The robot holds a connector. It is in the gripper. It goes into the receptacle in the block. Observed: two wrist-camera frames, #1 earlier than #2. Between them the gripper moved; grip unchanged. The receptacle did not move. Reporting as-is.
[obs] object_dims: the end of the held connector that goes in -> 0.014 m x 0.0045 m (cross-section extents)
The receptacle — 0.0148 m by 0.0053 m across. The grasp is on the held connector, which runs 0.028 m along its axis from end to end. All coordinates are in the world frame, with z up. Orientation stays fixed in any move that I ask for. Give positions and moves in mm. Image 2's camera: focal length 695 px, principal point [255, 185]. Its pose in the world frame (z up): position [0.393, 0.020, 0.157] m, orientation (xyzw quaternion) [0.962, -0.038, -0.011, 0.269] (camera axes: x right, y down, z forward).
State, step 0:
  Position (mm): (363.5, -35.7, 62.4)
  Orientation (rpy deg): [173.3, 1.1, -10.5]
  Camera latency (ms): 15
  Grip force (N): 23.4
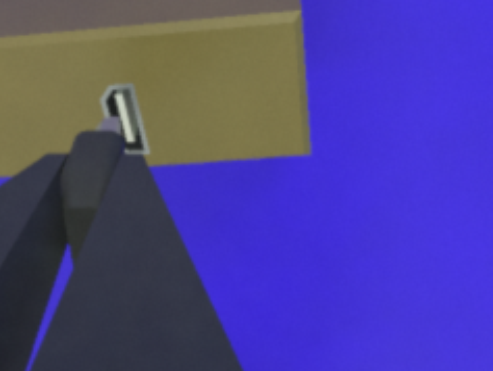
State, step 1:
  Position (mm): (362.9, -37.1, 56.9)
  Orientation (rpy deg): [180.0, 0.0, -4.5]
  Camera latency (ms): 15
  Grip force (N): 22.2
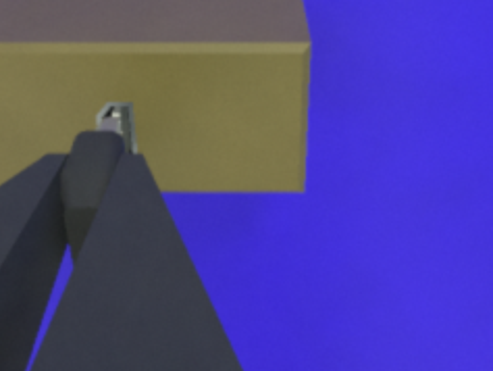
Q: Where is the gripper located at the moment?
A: (362.9, -37.1, 56.9)
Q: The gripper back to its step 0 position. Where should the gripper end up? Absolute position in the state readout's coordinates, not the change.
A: (363.5, -35.7, 62.4)
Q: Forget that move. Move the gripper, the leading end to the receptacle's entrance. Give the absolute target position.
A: (362.7, -38.8, 49.9)
